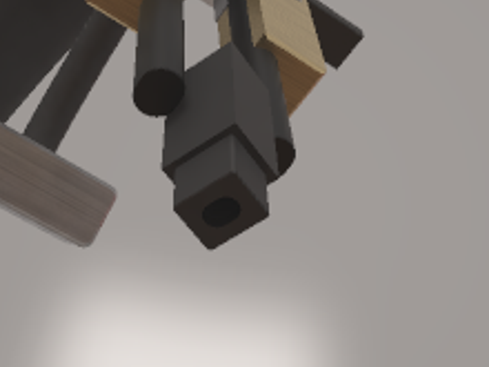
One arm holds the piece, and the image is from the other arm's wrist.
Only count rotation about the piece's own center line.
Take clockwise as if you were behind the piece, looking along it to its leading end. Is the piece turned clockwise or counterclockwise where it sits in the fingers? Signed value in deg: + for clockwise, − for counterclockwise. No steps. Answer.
-20
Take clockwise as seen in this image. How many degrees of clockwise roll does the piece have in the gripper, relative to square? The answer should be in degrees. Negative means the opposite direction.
20
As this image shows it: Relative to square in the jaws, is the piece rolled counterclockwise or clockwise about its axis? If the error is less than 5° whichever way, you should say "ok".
Clockwise
